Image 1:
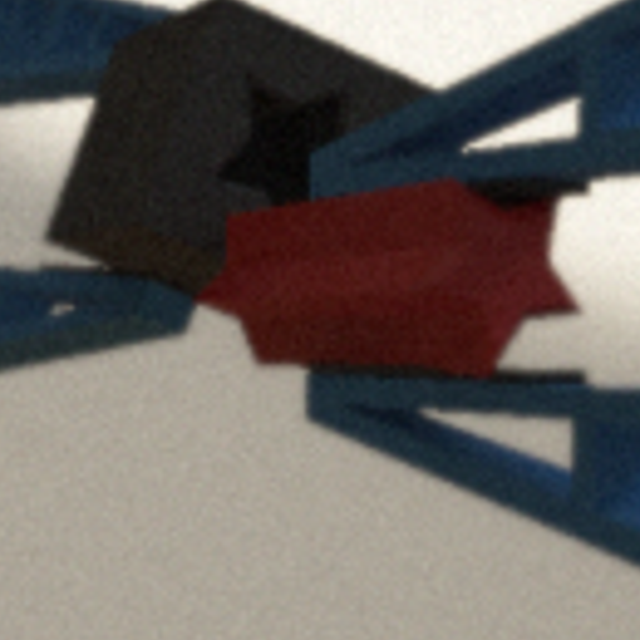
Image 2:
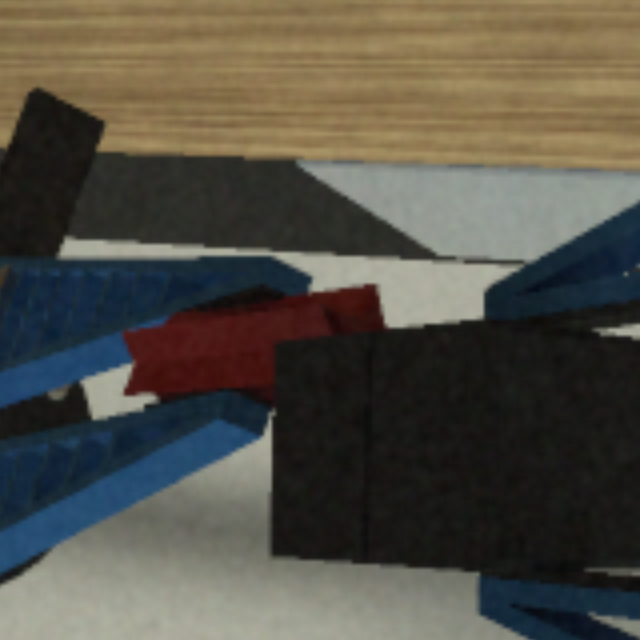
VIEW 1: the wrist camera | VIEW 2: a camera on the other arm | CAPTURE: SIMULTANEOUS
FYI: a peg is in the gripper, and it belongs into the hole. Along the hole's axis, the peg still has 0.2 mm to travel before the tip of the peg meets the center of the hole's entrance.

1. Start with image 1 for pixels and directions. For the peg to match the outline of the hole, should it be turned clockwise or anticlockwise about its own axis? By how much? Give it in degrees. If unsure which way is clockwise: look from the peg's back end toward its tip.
anticlockwise, 3 degrees

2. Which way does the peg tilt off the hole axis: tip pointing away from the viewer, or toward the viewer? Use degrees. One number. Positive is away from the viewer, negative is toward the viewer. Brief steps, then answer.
Tip at (260, 286)
30 mm back along its center line: (430, 275)
If it were straight, that would be at (430, 275)
The difference has a component of 0.0 px away from the viewer
At about 13.8 px/mm, that's 0.0 / 13.8 = 0.0 mm
Its back end leans asin(0.0 / 30) = 0° that way
=> 0

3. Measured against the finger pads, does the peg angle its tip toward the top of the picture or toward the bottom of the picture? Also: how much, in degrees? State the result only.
0 degrees

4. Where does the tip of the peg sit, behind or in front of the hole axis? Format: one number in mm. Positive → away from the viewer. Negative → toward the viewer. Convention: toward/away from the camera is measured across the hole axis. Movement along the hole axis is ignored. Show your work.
Image 1: tip at (260, 286), hole at (295, 155)
Image 2: tip at (368, 343), hole at (359, 453)
Let g be the gap along the axis, d the offset away from image 1's camera, and s the offset downward in image 1
s ≈ 10.0 mm
In image 1 it looks -5.0 mm out along the axis: 0.4 g + 0.92 d - 0.07 s = -5.0
In image 2 it looks -1.0 mm out along the axis: 0.63 g - 0.66 d - 0.42 s = -1.0
Solving: g = 0.1 mm, d = -4.7 mm
=> -4.7
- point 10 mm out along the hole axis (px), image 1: (346, 144)
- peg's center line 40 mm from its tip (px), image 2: (156, 364)
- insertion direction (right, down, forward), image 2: [0.63, -0.02, -0.78]
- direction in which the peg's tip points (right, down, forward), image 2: [0.63, -0.02, -0.78]
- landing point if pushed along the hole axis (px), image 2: (368, 342)
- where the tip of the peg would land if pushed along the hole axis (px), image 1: (260, 286)
